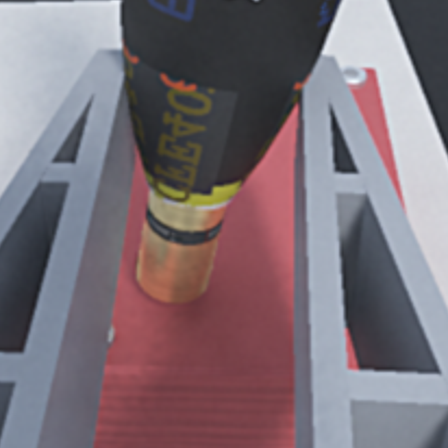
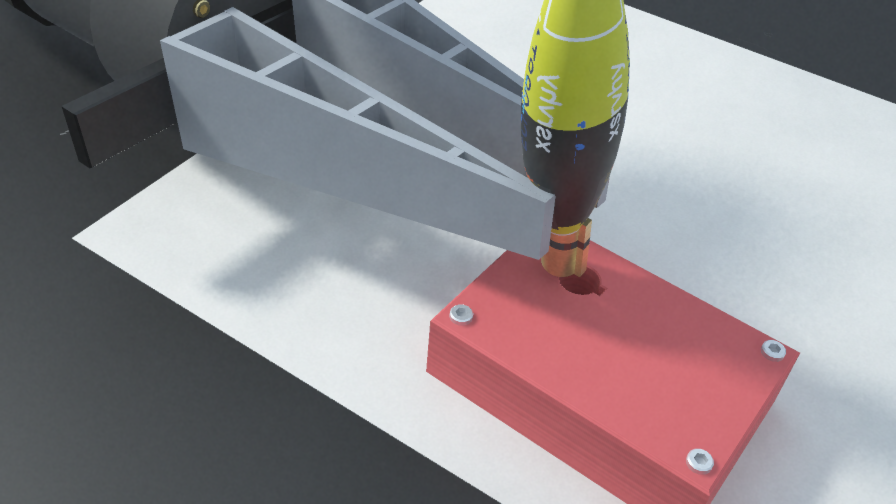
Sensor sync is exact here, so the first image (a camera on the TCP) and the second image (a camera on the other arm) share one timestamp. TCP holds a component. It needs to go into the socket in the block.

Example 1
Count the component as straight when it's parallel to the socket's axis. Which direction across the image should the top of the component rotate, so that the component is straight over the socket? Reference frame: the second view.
Right

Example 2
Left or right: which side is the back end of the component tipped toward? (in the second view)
Left

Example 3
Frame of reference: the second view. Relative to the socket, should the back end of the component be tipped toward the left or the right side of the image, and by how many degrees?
Toward the right side, 5 degrees

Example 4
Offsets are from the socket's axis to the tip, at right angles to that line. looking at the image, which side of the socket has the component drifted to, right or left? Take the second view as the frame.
left

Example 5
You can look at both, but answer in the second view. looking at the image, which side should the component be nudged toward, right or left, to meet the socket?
right

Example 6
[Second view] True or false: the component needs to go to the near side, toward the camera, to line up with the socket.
True

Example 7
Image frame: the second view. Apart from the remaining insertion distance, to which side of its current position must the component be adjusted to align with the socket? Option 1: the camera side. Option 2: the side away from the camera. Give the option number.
1

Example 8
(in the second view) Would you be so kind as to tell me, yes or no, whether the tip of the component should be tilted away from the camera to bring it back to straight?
No

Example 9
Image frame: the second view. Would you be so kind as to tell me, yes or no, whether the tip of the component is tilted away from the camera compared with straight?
Yes
